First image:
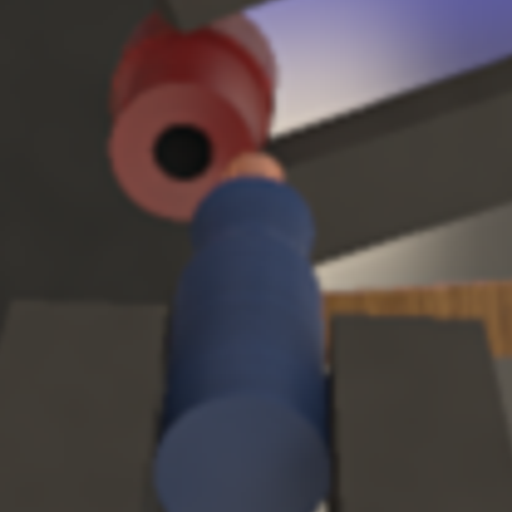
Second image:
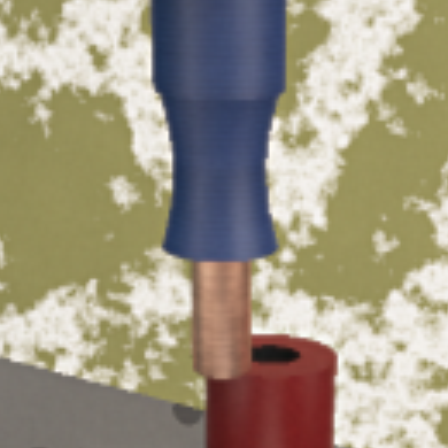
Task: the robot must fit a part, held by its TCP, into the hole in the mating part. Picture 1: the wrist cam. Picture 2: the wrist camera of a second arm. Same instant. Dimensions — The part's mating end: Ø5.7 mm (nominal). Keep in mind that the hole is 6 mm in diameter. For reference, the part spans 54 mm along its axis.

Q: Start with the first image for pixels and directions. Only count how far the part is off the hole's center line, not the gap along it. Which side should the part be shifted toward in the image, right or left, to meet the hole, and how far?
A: Left, 7 mm
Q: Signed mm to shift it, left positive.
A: 7 mm
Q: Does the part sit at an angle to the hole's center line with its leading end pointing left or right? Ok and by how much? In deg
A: Left, 1.5°
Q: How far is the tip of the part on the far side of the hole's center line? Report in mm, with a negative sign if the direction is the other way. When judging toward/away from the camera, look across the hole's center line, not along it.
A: 2
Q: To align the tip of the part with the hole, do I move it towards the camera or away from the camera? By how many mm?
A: Towards, 2 mm
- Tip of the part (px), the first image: [253, 181]
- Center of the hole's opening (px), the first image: [183, 152]
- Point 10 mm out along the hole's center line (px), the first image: [174, 190]
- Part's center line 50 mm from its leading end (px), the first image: [244, 441]
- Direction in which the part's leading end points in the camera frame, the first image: [-0.01, -0.43, 0.90]
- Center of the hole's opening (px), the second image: [271, 354]
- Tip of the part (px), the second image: [221, 368]
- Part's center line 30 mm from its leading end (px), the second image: [219, 51]
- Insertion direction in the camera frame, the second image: [-0.03, 0.92, 0.39]
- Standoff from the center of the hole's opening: 0 mm
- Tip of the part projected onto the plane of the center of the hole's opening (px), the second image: [221, 370]
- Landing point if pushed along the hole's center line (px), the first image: [254, 180]
